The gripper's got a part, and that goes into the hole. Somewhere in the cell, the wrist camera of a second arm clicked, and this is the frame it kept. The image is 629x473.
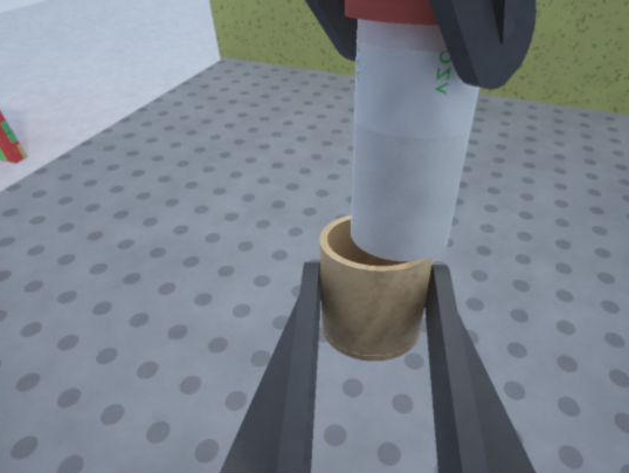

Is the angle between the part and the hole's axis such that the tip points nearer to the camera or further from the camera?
further

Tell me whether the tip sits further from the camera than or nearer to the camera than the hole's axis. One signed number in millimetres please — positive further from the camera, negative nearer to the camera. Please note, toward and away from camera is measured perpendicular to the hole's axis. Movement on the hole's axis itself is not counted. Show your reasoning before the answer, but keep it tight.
Tip at [398, 236], hole at [376, 238]
Gap along the axis ≈ 0.5 mm
Pushed straight in, it lands at [398, 238]
Its miss has a component of 1.9 px further from the camera
Scale that way ≈ 1.75 px/mm
Offset = 1.9 / 1.75 = 1.1 mm
Answer: 1.1

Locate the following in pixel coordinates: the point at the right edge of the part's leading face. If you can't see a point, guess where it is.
[442, 240]

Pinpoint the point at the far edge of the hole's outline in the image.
[379, 216]

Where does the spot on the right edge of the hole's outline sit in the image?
[426, 242]

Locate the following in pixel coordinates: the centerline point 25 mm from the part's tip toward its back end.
[408, 149]

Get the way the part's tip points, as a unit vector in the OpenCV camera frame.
[-0.02, 0.80, 0.60]

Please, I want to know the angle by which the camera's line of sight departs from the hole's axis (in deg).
60

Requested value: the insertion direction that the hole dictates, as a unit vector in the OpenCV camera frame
[-0.02, 0.82, 0.58]

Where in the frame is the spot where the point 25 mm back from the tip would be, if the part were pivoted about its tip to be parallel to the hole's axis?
[407, 148]

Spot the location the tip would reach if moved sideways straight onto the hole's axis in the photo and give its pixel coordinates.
[376, 237]
